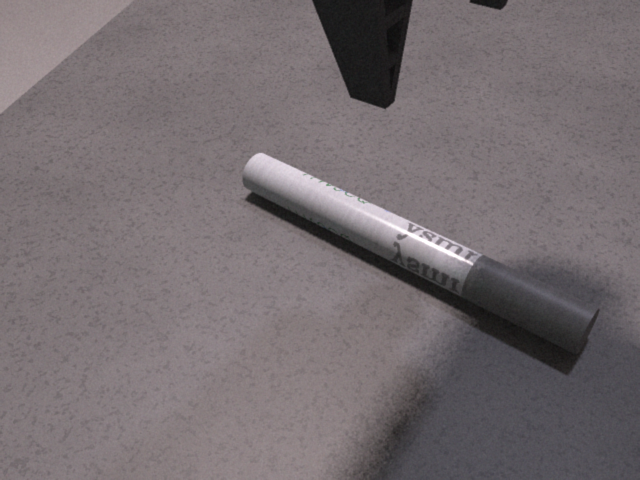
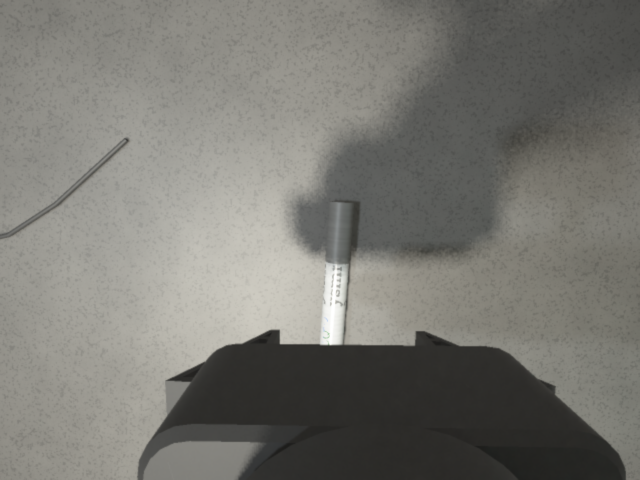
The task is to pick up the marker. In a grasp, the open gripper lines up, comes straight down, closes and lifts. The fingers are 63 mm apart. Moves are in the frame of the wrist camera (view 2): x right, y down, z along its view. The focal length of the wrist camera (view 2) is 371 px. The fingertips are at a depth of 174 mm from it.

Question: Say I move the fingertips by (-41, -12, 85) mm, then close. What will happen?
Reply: A finger hits the marker on the way in.
